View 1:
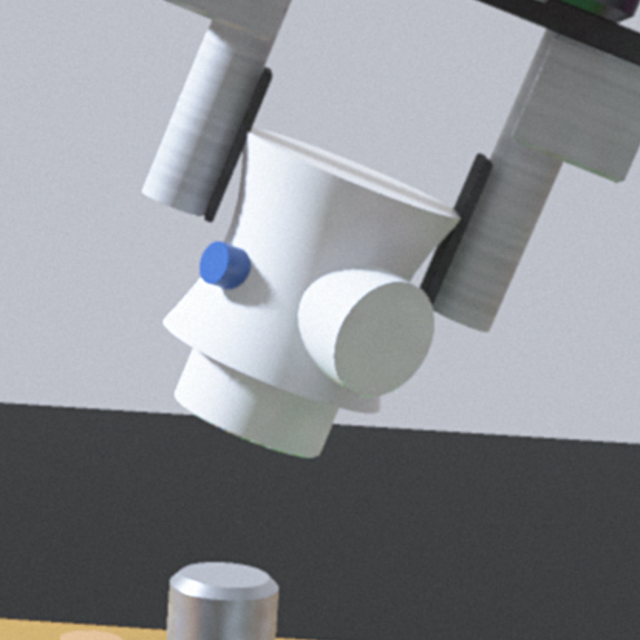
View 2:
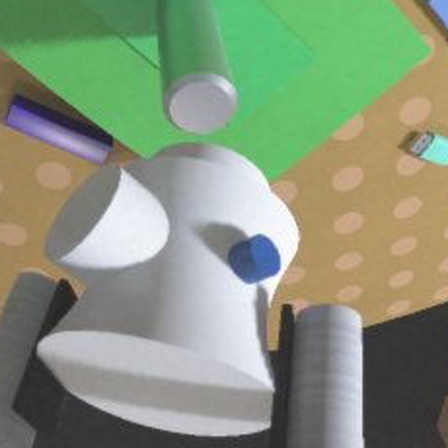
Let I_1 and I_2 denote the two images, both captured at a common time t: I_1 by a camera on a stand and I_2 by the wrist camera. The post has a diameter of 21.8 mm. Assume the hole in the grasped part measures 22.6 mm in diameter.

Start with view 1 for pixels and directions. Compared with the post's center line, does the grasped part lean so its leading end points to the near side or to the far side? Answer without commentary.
near side

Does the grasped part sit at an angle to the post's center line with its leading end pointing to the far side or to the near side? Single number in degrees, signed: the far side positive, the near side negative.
-2.0

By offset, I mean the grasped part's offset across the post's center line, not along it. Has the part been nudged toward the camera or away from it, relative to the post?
Away from it

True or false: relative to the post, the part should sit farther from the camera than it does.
False

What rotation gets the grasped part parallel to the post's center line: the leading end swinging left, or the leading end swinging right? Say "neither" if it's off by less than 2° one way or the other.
right
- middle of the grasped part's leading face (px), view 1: (246, 424)
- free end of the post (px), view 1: (224, 575)
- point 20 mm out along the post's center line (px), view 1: (231, 478)
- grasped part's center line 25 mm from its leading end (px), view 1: (295, 309)
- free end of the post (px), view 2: (200, 108)
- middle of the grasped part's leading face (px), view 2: (206, 188)
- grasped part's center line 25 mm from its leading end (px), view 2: (186, 270)
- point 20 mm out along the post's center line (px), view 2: (209, 153)
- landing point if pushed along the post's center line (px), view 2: (193, 113)
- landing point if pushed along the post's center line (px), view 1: (236, 573)
